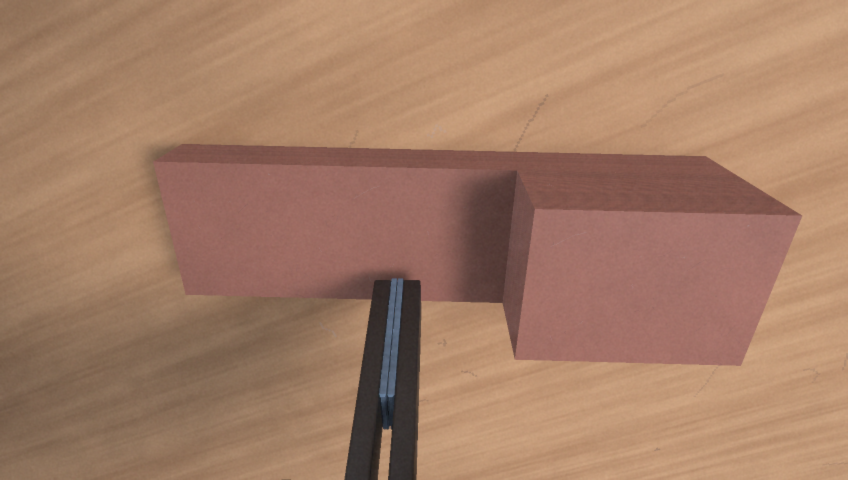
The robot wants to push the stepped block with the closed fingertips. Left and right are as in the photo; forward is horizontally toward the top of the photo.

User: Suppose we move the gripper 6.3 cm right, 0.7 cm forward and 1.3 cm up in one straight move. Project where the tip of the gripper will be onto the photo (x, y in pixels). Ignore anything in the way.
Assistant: (663, 303)

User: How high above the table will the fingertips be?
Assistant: 3.3 cm

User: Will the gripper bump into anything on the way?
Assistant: Yes.

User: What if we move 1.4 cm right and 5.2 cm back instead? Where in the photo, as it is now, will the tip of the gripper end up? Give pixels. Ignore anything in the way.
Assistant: (447, 432)

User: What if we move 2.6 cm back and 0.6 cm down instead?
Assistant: (401, 356)

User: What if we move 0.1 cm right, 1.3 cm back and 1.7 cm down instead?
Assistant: (406, 299)
